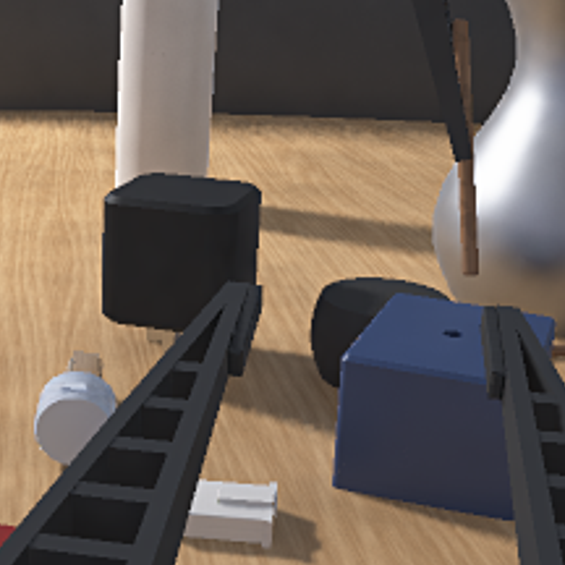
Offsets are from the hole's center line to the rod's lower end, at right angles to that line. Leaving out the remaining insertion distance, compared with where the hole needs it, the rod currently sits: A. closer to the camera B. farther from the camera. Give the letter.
A

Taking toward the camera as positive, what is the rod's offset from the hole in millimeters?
4.7 mm

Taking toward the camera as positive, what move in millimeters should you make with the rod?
-4.7 mm

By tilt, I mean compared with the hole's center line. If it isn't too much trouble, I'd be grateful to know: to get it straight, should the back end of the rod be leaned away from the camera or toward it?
Toward

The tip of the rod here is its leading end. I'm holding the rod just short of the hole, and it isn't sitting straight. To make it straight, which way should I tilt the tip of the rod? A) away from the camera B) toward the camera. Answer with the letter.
A

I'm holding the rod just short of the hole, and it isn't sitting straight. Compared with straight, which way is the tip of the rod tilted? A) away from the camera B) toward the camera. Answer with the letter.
B

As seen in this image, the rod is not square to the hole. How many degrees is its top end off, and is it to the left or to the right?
9 degrees, to the left

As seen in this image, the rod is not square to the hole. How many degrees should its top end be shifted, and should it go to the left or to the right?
9 degrees, to the right

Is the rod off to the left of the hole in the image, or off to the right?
It's off to the right.
